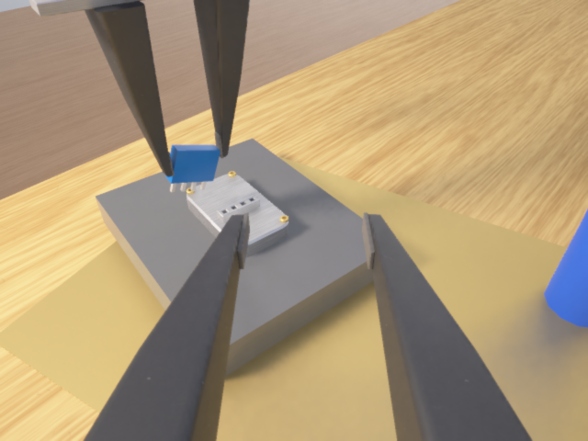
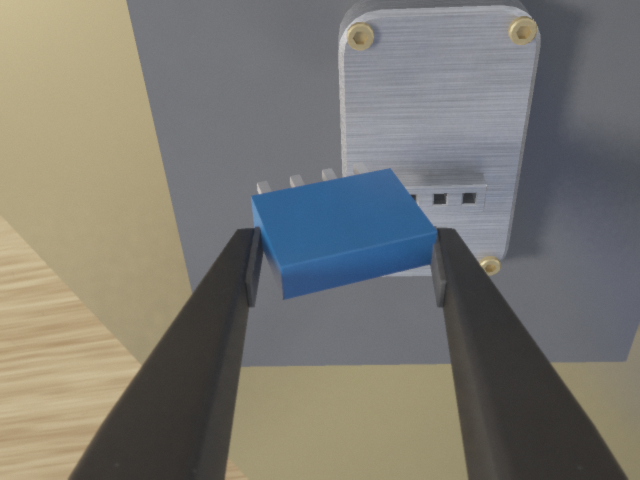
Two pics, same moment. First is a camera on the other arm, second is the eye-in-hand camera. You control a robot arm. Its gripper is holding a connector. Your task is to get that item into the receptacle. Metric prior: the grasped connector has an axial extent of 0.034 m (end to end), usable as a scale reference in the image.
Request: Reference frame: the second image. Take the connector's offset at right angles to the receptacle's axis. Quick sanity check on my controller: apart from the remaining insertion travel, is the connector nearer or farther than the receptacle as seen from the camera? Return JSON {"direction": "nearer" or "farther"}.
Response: {"direction": "nearer"}
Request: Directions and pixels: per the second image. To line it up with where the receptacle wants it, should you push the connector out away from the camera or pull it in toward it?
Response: Push out
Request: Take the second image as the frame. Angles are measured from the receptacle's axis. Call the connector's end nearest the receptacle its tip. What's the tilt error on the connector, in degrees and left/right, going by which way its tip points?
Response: 19.3° left
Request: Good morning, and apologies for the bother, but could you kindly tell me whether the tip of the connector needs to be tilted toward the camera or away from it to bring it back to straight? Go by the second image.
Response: Away
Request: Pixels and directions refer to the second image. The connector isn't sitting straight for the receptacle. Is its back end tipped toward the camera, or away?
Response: Away
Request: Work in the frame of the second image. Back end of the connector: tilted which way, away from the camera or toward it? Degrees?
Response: Away from the camera, 4.0°
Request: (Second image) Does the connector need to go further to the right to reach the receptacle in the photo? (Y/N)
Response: Y
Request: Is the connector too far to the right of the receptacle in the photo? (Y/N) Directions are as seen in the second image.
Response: N
